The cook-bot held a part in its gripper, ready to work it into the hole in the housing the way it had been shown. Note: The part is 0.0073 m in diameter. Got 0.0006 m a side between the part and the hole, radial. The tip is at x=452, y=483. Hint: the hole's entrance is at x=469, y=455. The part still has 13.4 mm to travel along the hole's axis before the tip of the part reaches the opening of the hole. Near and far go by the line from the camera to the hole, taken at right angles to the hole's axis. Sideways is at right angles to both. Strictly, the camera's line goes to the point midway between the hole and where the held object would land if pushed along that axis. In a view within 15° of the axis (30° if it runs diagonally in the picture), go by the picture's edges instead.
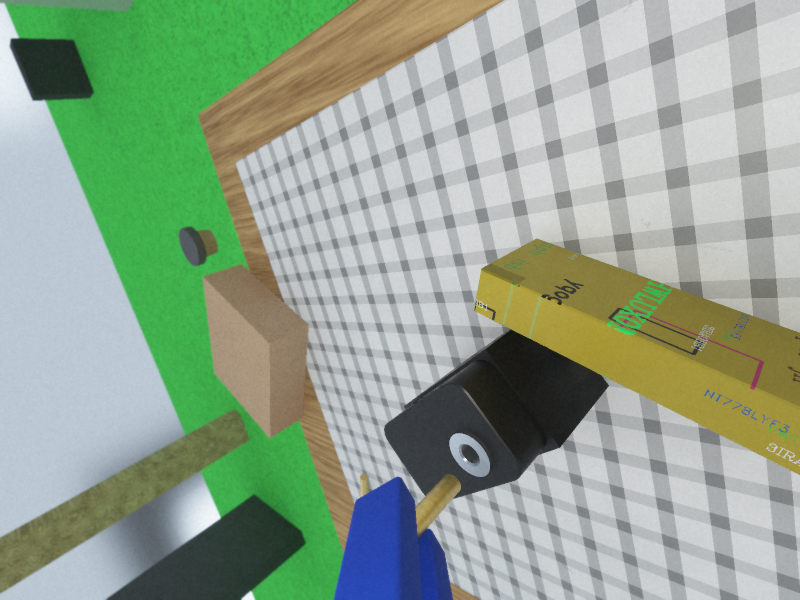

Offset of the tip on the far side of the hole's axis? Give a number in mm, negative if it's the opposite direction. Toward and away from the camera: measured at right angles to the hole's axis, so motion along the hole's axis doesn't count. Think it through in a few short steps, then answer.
Tip at x=452, y=483, hole at x=469, y=455
Gap along the axis ≈ 13.4 mm
Pushed straight in, it lands at x=473, y=461
Its miss has a component of 1.1 px farther from the camera
Scale that way ≈ 1.53 px/mm
Offset = 1.1 / 1.53 = 0.7 mm
Final answer: 0.7
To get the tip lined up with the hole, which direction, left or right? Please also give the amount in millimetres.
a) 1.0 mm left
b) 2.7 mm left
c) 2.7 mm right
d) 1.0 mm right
b
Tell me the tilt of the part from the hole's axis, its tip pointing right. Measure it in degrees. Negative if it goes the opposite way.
-2
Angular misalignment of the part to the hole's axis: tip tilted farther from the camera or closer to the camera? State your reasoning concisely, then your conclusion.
If it were straight, the part would be seen about 58° from end-on
It's seen about 48° from end-on
Its rear end leans 58 - 48 = 10° closer to the camera, so its tip points farther from the camera
Final answer: Farther
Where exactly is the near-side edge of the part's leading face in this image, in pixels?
x=457, y=478
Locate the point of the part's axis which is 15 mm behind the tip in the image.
x=429, y=508
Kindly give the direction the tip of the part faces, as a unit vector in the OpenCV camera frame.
[0.60, -0.25, 0.76]
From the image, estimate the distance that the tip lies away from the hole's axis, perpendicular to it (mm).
2.8
